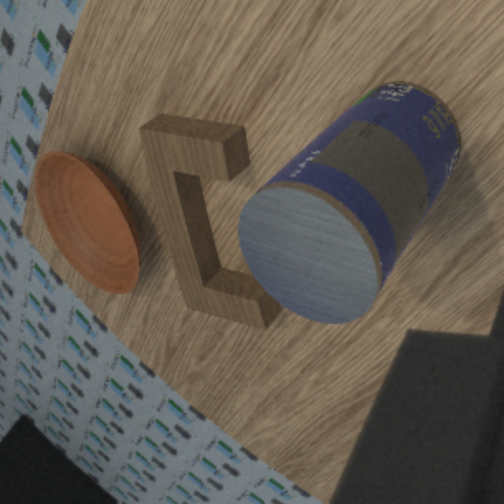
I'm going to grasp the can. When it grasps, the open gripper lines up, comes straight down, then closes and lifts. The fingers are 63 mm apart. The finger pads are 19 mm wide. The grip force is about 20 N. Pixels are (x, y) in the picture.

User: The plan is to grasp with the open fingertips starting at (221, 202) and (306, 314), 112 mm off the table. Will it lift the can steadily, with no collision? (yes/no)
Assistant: no
